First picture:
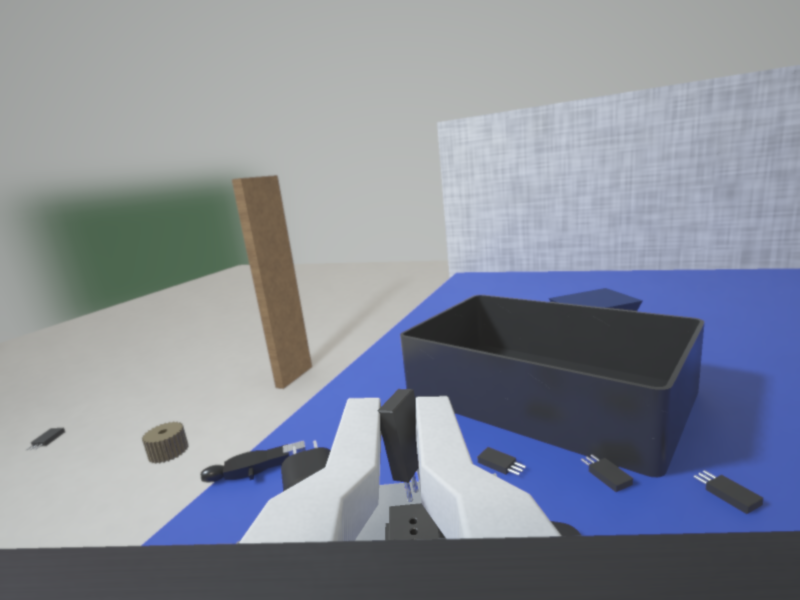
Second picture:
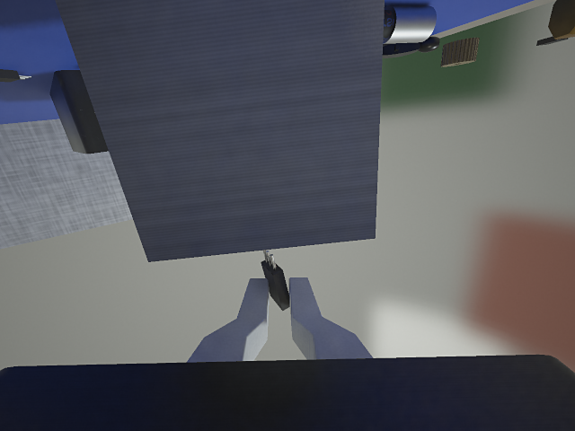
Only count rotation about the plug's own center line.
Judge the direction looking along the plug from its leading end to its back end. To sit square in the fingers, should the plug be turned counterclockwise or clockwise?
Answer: clockwise
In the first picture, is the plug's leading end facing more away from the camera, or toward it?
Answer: away
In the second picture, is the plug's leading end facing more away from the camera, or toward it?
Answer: toward
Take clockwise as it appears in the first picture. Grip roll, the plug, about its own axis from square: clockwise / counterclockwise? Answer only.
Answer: clockwise
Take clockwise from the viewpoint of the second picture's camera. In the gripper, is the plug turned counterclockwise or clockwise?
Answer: counterclockwise
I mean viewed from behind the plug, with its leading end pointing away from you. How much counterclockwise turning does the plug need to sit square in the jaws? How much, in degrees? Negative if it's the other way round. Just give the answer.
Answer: 27
